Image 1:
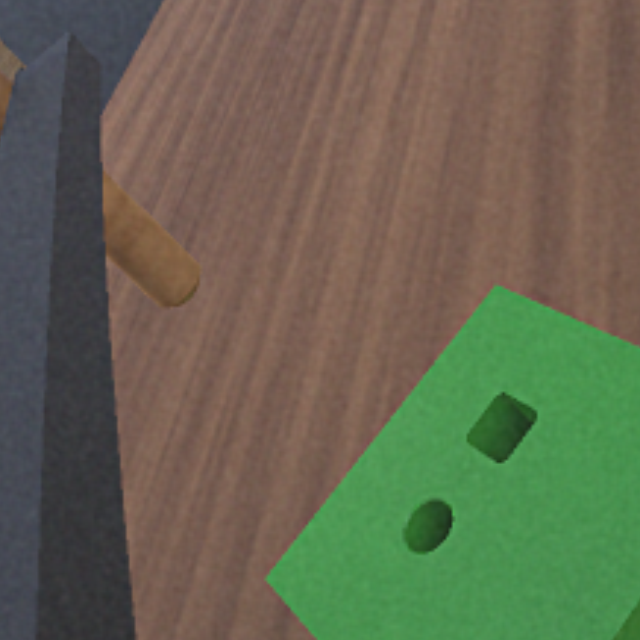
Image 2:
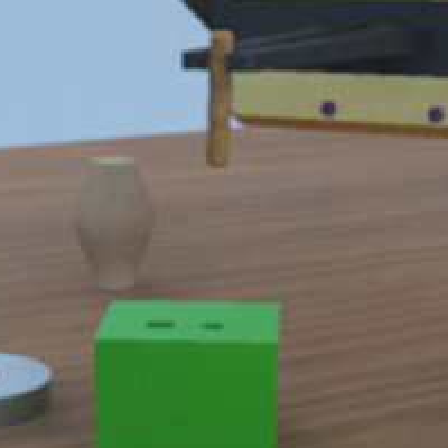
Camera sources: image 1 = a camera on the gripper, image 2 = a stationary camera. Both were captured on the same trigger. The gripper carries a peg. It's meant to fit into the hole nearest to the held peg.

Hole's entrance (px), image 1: (427, 524)
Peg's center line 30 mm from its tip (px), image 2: (221, 39)
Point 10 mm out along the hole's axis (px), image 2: (212, 287)
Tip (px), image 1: (185, 291)
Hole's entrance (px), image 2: (212, 325)
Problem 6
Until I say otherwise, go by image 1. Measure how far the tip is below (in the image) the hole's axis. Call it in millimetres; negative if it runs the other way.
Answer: 1
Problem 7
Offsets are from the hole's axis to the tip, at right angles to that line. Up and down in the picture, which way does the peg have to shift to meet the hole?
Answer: Up
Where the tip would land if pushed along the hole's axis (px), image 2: (215, 324)
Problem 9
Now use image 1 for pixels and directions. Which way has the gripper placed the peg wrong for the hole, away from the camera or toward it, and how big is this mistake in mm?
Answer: Toward the camera, 1 mm.
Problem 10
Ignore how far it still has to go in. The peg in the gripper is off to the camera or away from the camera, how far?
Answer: To the camera, 1 mm.
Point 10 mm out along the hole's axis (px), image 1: (370, 467)
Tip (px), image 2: (217, 165)
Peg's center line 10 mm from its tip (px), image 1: (116, 224)
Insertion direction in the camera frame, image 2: [0.01, 0.95, 0.30]
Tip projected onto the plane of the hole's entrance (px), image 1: (429, 535)
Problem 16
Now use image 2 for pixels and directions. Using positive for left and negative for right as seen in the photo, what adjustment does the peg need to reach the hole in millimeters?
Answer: +1 mm
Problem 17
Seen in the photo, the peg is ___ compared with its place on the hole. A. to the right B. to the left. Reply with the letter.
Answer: A
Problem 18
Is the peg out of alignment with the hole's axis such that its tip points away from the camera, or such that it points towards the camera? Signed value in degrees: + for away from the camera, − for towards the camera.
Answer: 1
